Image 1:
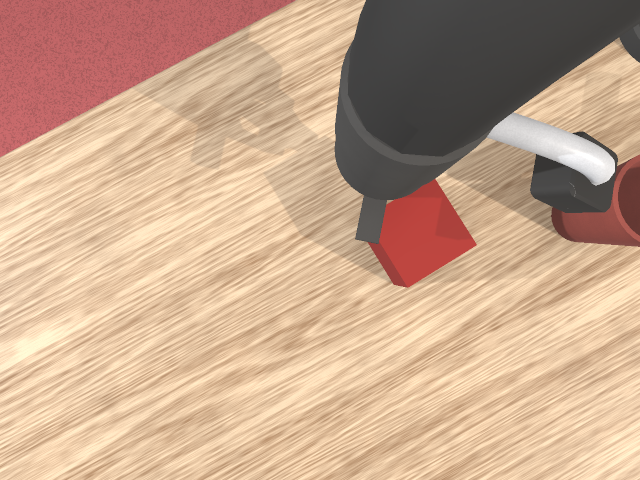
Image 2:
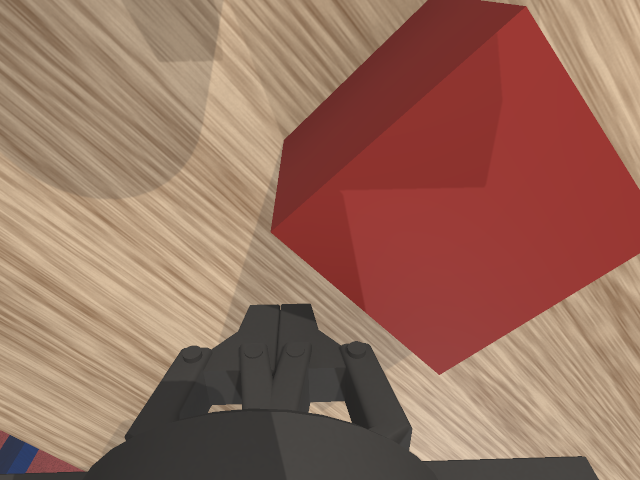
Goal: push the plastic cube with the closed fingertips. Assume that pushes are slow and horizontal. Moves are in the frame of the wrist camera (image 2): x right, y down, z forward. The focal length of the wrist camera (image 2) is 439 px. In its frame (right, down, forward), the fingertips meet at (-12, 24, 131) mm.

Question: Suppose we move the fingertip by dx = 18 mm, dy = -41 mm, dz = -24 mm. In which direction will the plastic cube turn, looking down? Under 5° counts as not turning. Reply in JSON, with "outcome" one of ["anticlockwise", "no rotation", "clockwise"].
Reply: {"outcome": "clockwise"}
